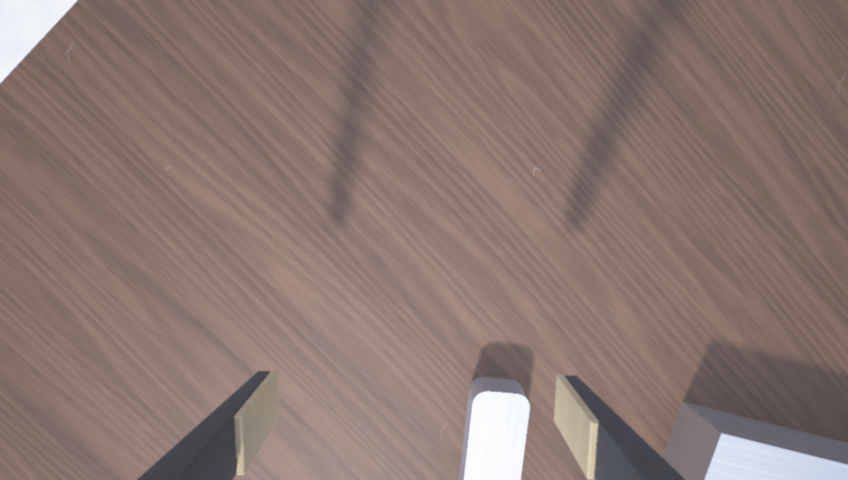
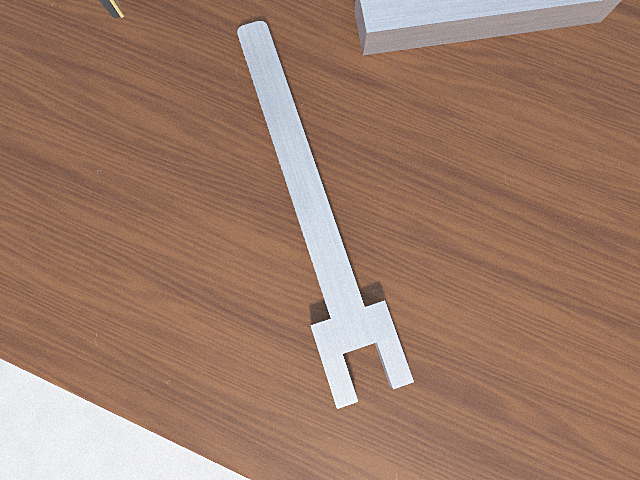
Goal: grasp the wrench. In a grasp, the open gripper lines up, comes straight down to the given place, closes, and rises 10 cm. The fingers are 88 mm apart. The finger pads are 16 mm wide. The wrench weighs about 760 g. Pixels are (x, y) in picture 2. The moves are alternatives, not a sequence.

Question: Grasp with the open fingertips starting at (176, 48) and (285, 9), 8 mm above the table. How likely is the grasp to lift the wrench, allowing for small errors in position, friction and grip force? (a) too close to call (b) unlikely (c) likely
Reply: b

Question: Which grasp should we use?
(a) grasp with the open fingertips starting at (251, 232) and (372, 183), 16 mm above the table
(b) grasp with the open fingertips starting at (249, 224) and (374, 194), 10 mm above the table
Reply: (b)

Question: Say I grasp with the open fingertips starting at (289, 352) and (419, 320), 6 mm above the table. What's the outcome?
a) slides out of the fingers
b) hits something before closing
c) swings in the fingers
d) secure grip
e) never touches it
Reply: c

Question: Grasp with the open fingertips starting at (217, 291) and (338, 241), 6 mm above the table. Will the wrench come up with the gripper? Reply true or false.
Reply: false

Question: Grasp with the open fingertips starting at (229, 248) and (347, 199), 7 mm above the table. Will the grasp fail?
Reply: No.

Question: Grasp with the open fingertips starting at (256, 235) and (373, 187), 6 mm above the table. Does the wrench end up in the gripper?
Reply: Yes
